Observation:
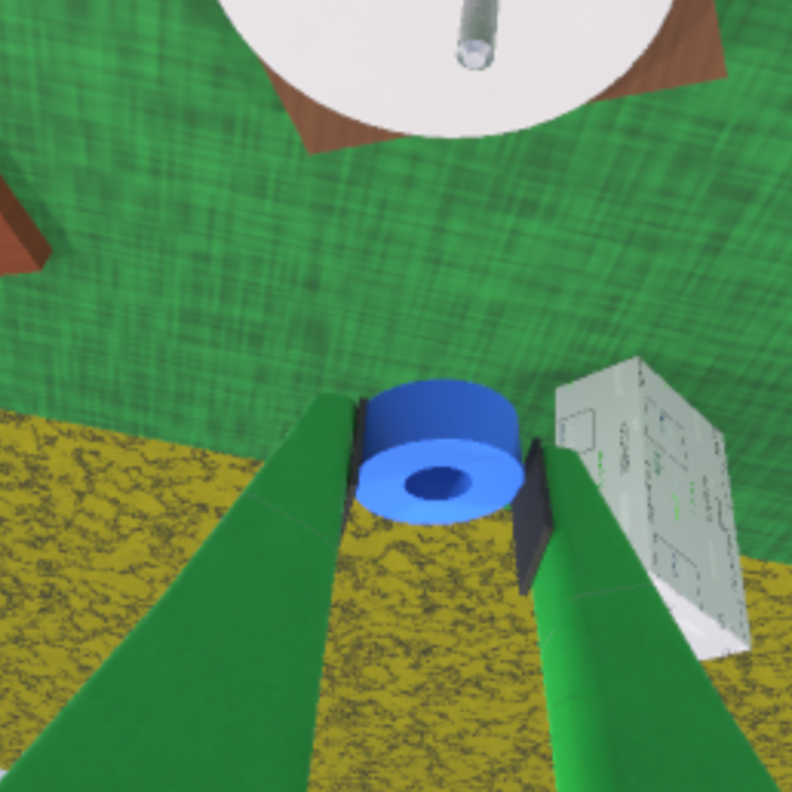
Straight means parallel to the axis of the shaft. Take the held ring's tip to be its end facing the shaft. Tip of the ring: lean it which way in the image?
Right
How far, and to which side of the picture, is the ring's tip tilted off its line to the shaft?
8° to the left
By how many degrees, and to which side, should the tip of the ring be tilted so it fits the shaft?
8° to the right
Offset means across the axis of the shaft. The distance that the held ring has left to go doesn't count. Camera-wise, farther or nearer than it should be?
Nearer
